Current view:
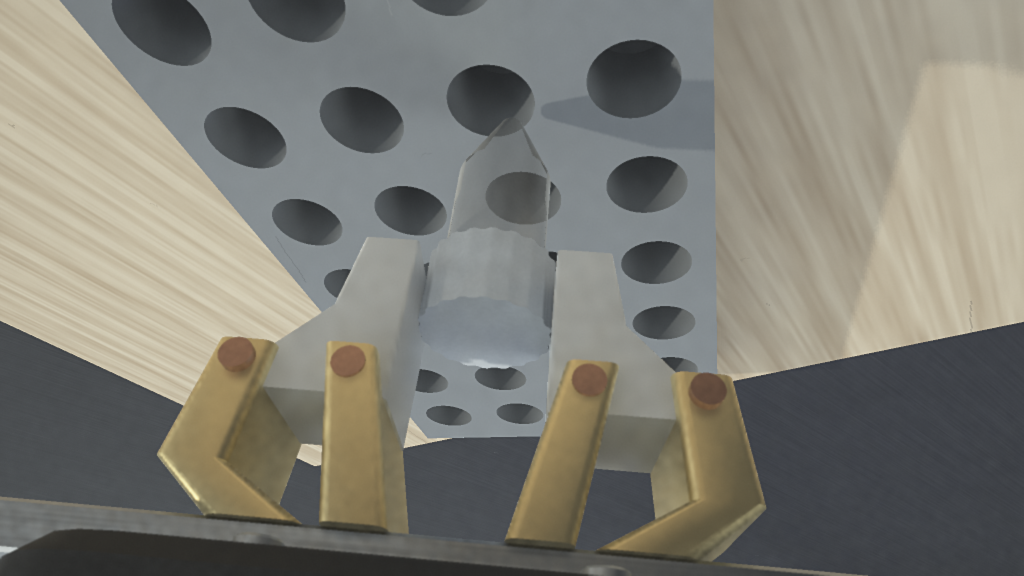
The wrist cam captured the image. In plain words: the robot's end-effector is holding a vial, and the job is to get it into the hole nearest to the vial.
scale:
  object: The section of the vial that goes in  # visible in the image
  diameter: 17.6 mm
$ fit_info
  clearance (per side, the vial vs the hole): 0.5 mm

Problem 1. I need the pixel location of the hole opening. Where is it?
(490, 102)
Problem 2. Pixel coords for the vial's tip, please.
(512, 126)
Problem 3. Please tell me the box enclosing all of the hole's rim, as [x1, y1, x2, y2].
[446, 64, 534, 136]
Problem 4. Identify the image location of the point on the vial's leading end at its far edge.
(510, 134)
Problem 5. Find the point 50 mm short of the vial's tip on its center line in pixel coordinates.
(484, 332)
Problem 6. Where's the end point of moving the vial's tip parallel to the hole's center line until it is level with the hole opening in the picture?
(514, 109)
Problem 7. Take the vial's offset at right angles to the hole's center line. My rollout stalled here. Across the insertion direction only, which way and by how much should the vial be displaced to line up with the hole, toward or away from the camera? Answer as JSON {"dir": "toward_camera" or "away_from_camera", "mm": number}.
{"dir": "toward_camera", "mm": 0.9}
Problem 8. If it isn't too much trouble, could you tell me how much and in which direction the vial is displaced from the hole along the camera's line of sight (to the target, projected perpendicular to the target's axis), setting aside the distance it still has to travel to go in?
0.9 mm away from the camera
